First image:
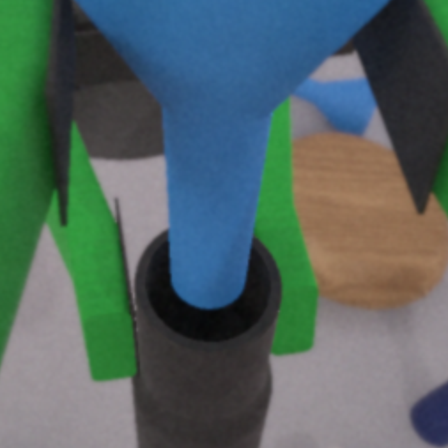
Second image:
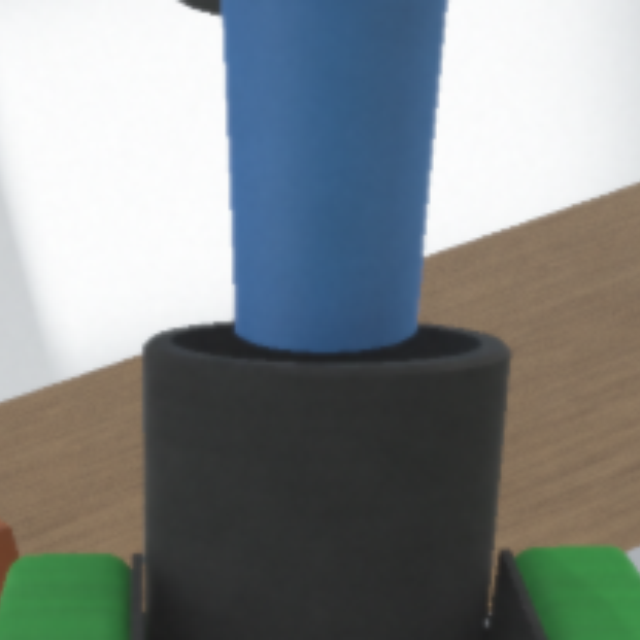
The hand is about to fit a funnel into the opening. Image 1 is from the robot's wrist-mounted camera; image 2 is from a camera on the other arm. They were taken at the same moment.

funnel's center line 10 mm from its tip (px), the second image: (329, 150)
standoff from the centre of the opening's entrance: 1 mm
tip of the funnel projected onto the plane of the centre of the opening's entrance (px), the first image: (207, 279)
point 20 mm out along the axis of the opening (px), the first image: (212, 209)
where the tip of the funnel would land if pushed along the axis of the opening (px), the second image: (324, 340)
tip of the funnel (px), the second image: (325, 326)
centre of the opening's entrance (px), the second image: (325, 339)
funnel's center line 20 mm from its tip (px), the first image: (212, 187)
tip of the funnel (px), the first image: (207, 276)
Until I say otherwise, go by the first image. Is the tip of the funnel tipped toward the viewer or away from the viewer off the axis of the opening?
toward
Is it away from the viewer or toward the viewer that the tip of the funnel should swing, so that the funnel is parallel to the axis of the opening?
away
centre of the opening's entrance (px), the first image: (207, 281)
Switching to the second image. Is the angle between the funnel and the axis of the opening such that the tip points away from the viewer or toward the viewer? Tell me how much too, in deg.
7° away
